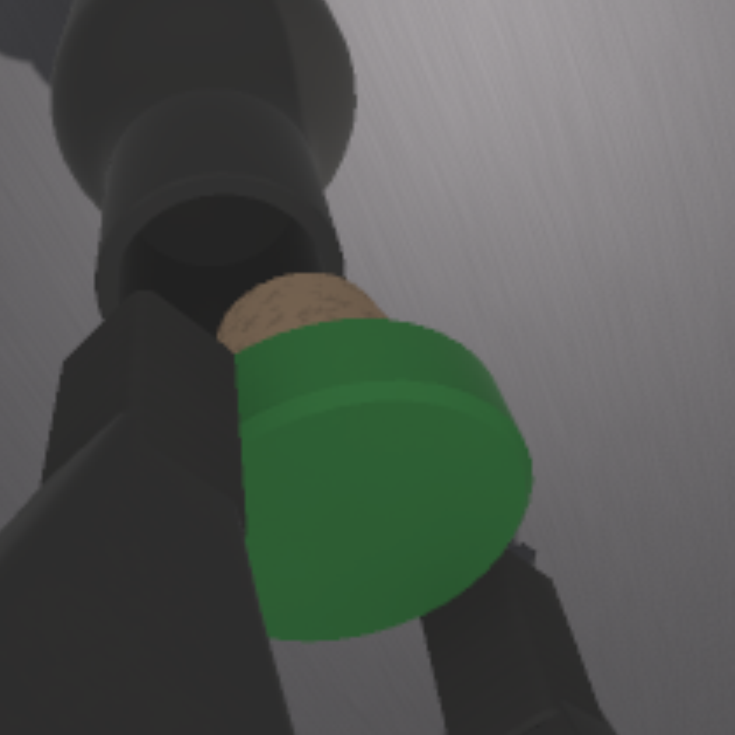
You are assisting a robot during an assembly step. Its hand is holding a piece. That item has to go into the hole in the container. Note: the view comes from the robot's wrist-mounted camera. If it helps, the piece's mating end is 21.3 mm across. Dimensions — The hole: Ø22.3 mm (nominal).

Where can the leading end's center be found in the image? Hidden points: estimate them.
[299, 342]
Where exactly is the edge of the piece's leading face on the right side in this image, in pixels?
[380, 326]
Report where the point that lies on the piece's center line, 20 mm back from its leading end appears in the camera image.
[341, 492]
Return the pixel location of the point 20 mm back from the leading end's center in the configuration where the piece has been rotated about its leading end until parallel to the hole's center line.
[326, 483]
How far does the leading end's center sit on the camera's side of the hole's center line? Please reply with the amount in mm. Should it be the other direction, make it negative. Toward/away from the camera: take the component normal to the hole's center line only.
+0.7
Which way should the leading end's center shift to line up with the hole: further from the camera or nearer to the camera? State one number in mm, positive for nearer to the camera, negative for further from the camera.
-0.7
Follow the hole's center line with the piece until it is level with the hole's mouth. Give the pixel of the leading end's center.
[285, 273]
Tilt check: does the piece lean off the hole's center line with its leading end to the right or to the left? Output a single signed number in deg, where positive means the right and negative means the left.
-3
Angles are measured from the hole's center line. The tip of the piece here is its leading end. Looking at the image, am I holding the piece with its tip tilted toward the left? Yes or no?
Yes
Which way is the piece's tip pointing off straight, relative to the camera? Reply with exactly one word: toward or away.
toward
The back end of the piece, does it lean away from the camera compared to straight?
Yes
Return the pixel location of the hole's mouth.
[221, 288]
